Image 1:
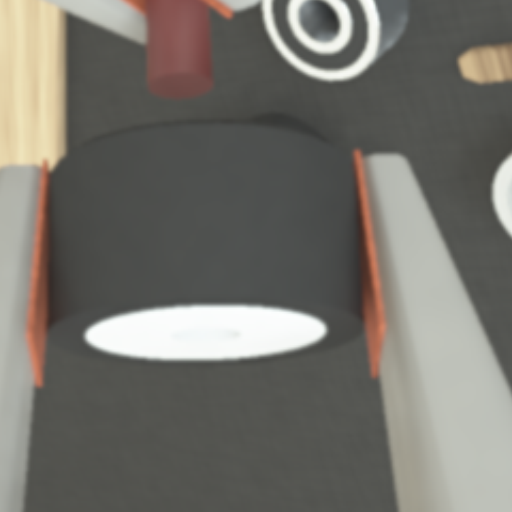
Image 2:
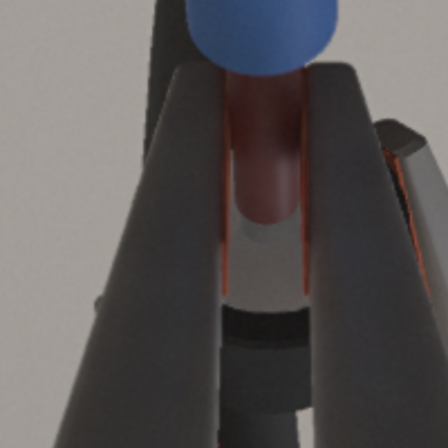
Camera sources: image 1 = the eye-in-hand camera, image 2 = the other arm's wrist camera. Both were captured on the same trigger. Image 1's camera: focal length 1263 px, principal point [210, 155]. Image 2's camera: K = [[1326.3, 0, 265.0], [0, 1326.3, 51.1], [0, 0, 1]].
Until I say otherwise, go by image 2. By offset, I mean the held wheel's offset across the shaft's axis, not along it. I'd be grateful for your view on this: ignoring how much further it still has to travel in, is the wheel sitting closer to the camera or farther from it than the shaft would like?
farther
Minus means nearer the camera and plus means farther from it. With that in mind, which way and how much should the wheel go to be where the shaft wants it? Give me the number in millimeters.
-3.5 mm
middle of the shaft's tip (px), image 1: [180, 86]
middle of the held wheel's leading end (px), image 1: [201, 173]
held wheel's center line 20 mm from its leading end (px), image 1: [205, 326]
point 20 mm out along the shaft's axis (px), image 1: [187, 233]
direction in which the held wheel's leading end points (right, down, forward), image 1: [-0.03, -0.94, 0.35]
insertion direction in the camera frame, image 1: [-0.05, -0.94, 0.34]
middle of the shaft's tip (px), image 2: [267, 196]
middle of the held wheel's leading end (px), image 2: [269, 217]
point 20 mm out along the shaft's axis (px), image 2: [269, 270]
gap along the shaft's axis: 11.3 mm
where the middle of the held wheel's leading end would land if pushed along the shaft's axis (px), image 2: [268, 173]
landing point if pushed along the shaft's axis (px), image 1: [197, 93]
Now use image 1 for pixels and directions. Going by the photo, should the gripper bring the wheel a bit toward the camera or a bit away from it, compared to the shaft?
A bit toward the camera, 2.7 mm.
